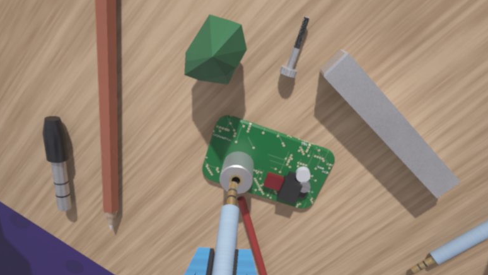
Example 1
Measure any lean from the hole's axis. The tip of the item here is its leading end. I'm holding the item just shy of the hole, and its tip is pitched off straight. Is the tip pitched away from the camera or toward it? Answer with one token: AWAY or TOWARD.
TOWARD
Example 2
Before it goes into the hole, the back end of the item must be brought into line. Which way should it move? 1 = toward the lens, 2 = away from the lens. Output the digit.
1
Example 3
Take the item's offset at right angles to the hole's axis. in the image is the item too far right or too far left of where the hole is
too far left
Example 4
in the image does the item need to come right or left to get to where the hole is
right
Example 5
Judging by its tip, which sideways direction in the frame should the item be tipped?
Right
